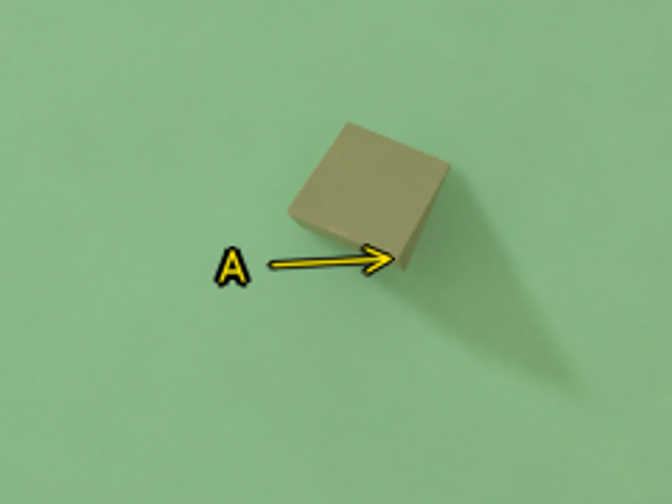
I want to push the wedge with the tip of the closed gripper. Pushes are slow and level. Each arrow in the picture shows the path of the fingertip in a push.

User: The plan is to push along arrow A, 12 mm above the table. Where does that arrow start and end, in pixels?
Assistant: From [272, 265] to [388, 258]

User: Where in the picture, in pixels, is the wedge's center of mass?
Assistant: [366, 206]

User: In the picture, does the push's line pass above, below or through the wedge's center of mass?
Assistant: Below it

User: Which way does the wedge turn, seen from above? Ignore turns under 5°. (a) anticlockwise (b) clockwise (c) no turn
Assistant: a
